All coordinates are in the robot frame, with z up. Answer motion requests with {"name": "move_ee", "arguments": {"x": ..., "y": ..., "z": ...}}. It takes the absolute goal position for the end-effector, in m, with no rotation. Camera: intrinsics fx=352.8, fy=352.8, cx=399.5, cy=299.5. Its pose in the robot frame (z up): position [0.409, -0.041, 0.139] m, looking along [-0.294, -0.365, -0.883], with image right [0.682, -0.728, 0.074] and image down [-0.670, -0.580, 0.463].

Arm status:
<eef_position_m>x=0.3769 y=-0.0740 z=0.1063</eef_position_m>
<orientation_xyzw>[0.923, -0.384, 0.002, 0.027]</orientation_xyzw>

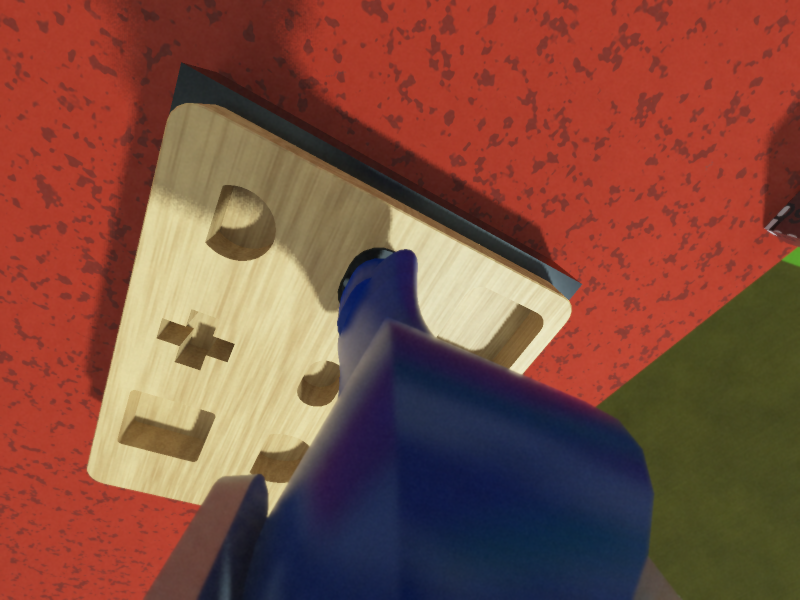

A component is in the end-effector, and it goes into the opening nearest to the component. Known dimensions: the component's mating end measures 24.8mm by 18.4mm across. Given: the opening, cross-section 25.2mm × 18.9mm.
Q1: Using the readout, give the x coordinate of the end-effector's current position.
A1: 0.3769
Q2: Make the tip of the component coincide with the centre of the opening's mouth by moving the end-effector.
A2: {"name": "move_ee", "arguments": {"x": 0.3770, "y": -0.0739, "z": 0.1020}}
